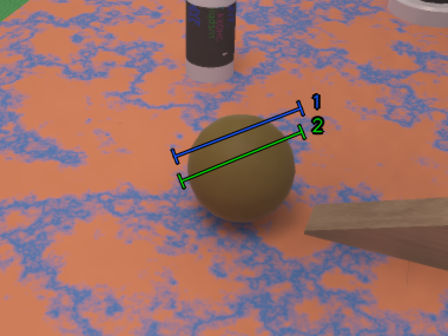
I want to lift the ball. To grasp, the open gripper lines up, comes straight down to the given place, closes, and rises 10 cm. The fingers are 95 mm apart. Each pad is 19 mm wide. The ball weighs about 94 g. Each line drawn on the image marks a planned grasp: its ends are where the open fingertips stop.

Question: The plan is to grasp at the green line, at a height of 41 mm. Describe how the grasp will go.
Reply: It's held firmly, and lifts cleanly.
